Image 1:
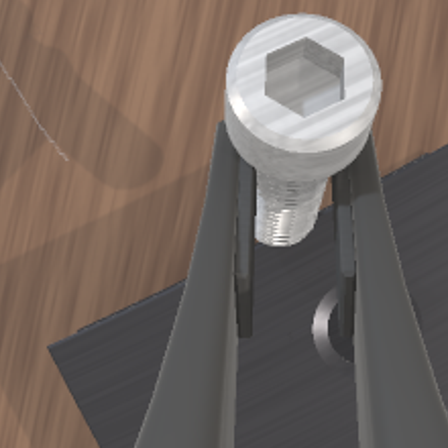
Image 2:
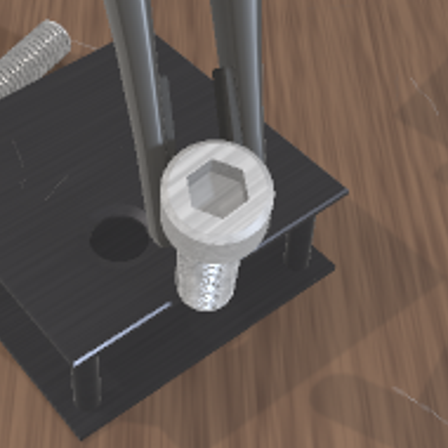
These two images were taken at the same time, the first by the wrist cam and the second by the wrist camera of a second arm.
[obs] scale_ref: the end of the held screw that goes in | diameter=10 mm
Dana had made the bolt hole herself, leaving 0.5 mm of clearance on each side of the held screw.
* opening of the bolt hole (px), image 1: (367, 328)
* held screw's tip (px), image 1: (278, 213)
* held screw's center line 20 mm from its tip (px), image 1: (289, 158)
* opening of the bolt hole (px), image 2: (119, 235)
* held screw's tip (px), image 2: (204, 284)
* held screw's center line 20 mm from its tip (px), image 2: (210, 243)
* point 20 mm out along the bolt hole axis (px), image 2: (116, 159)
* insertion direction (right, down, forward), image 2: [0.04, 0.72, 0.69]
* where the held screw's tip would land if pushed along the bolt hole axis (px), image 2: (204, 297)
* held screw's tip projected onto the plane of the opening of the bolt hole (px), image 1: (278, 213)

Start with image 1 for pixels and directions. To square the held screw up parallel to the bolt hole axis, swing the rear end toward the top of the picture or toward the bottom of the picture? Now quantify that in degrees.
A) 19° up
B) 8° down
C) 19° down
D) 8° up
C

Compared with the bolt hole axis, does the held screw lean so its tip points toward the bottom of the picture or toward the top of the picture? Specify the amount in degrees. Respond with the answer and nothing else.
19° down

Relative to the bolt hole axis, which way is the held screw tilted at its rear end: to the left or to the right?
right

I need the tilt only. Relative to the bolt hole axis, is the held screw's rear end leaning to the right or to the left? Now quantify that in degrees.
3° right

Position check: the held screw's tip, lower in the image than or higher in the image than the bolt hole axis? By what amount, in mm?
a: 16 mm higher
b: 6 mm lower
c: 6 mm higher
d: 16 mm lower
a

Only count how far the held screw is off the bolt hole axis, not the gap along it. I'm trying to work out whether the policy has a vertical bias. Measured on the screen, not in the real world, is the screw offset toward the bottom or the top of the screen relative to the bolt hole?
Top

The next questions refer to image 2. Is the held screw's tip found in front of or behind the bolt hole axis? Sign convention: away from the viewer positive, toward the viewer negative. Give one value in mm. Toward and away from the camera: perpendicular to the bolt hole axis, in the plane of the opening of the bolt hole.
-13
